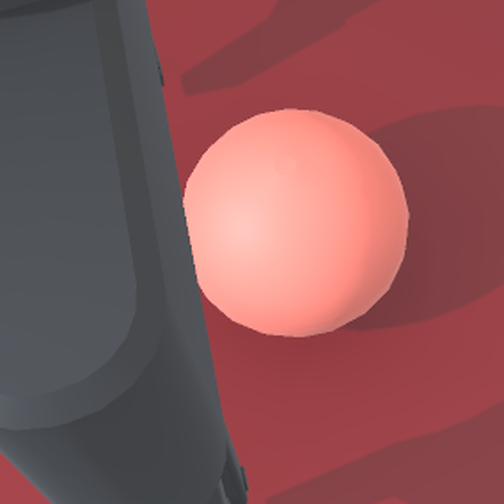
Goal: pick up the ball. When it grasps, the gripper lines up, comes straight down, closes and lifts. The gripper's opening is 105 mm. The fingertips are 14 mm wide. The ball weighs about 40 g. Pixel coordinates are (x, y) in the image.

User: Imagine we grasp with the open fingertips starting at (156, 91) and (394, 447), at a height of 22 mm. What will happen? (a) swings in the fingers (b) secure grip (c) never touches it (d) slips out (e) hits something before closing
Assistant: b
